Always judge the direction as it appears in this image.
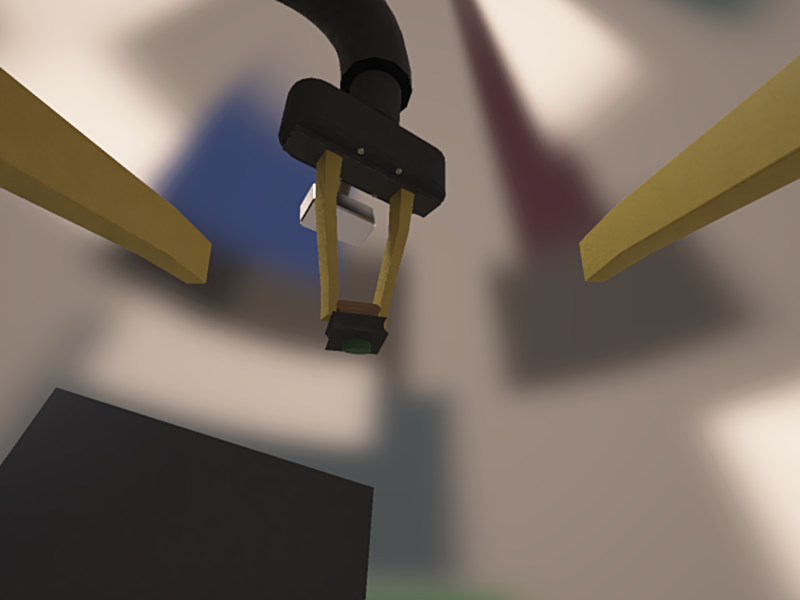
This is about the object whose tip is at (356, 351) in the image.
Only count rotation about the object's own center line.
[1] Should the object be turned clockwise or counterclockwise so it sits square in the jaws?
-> clockwise
